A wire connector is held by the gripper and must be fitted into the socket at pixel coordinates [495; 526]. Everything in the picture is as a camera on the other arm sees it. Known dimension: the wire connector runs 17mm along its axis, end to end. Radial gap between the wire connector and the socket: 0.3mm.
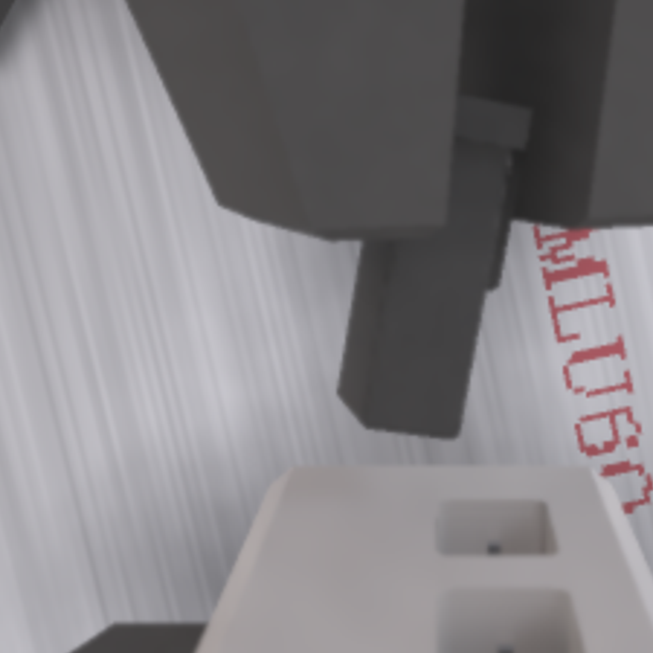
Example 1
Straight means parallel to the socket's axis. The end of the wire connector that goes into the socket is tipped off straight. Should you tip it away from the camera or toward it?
away
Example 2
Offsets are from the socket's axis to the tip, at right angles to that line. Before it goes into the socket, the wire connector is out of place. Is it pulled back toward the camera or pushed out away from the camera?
Pushed out
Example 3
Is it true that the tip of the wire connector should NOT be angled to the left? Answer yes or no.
yes
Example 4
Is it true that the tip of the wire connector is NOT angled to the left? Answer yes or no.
no
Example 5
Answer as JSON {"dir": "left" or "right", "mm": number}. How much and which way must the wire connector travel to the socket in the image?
{"dir": "right", "mm": 5.5}
